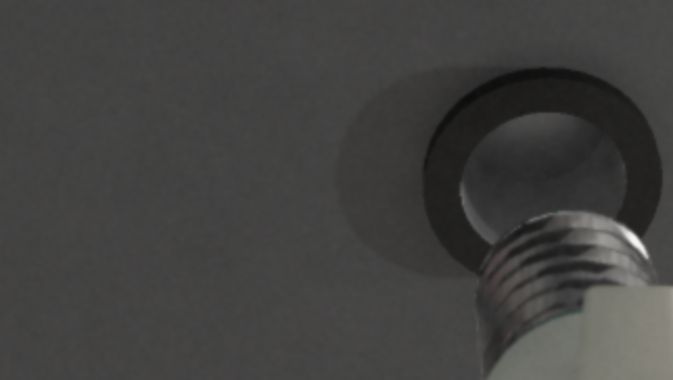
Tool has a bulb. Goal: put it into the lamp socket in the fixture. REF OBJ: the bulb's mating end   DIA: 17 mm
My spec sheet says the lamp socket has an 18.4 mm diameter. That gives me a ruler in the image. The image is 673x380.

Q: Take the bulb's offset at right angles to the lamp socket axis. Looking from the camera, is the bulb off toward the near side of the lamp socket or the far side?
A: Near side

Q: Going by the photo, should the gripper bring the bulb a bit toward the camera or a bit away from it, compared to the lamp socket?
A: A bit away from the camera, 4 mm.

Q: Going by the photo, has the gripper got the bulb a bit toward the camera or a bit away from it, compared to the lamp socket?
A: A bit toward the camera, 4 mm.
